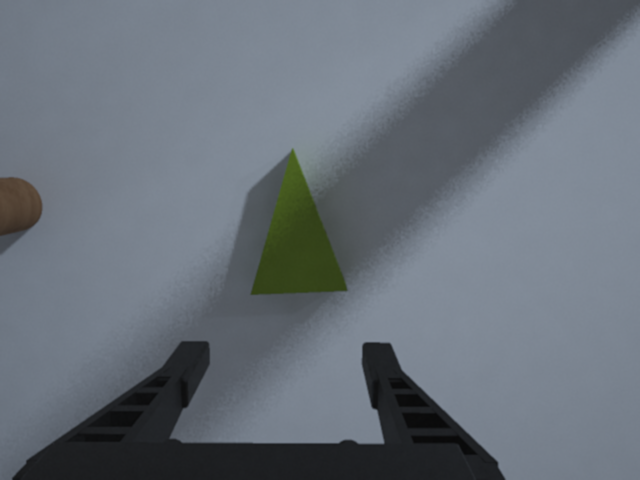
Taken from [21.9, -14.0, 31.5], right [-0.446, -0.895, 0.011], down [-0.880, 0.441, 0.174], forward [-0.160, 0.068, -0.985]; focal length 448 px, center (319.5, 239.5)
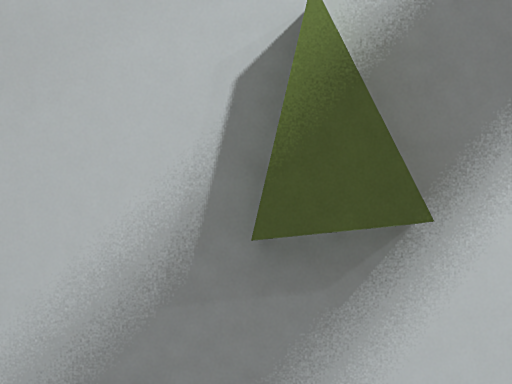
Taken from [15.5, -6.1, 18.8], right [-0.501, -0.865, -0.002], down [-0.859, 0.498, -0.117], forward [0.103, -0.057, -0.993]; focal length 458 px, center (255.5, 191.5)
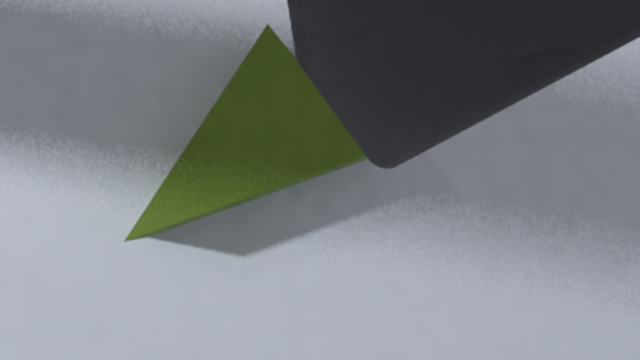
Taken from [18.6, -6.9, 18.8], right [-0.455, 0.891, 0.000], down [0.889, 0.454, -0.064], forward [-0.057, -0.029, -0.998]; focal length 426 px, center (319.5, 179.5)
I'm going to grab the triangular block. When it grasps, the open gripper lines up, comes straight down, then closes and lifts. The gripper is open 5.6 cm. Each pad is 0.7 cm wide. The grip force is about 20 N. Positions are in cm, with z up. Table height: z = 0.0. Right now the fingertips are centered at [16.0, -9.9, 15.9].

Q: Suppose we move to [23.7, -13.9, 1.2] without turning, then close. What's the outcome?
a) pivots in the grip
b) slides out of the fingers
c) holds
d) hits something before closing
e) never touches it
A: e

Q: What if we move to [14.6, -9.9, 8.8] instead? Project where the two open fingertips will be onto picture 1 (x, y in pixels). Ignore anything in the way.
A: [254, 319] and [359, 320]

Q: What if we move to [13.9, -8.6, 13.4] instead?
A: [223, 382] and [352, 383]

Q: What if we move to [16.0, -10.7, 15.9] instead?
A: [229, 343] and [381, 345]
